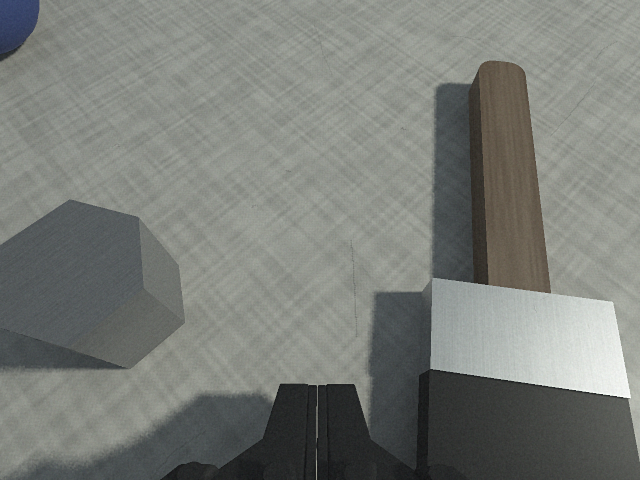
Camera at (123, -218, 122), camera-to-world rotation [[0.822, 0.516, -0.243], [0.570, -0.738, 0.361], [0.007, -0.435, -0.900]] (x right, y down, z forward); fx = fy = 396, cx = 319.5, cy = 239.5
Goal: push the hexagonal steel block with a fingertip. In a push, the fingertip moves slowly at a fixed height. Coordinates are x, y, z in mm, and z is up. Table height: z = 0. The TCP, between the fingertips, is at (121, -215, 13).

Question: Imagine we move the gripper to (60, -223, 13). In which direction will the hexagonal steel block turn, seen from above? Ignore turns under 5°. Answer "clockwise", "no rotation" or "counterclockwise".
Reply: no rotation

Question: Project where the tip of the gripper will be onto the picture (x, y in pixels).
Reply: (122, 303)

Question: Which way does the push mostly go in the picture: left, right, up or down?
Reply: left

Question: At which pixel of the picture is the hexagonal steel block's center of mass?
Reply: (101, 289)
